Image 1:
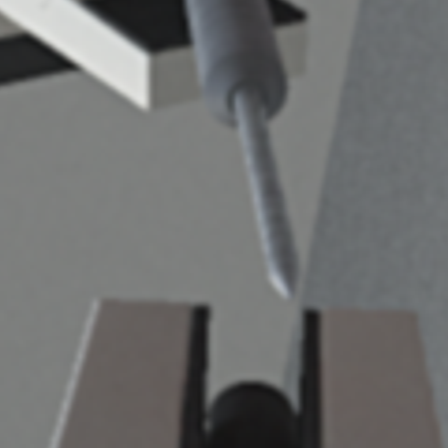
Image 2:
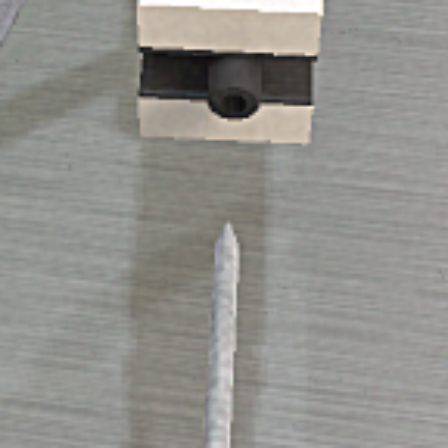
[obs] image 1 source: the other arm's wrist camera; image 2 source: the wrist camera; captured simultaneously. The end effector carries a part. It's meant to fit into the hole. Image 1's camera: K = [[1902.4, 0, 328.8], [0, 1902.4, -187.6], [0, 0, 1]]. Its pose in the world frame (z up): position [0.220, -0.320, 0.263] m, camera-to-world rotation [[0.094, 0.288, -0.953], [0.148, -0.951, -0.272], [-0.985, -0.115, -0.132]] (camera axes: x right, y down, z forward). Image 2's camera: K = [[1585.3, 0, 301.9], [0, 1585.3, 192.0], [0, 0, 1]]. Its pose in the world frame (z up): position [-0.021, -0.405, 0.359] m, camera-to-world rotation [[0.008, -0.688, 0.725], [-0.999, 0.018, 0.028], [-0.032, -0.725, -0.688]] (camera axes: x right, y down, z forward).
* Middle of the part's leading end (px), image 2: [228, 223]
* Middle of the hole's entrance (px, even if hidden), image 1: [251, 415]
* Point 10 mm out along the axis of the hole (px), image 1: [255, 333]
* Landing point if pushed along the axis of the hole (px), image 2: [233, 119]
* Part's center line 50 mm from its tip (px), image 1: [232, 31]
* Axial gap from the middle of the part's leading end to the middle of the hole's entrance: 15.0 mm
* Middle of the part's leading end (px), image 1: [291, 298]
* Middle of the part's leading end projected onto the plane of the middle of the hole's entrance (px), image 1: [289, 417]
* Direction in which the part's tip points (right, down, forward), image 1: [0.13, 0.28, -0.95]
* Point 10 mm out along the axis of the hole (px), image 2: [230, 171]
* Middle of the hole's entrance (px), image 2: [233, 103]
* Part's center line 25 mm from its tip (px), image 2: [218, 406]
